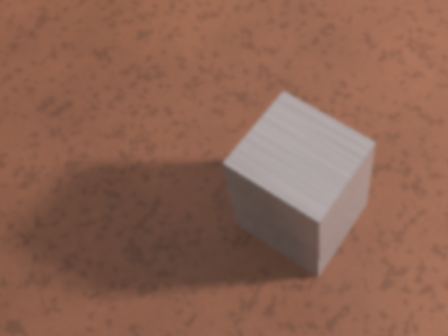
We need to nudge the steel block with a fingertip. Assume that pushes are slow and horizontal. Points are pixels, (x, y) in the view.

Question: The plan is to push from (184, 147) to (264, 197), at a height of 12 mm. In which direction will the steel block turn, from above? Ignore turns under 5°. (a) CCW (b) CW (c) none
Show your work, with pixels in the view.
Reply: In the view, it goes mostly right.
The center of mass is at (301, 185). Projected to the push's height, it's at (301, 196).
The push's line passes below the center of mass.
Pushing right, below the center of mass, turns it counterclockwise.
Answer: a
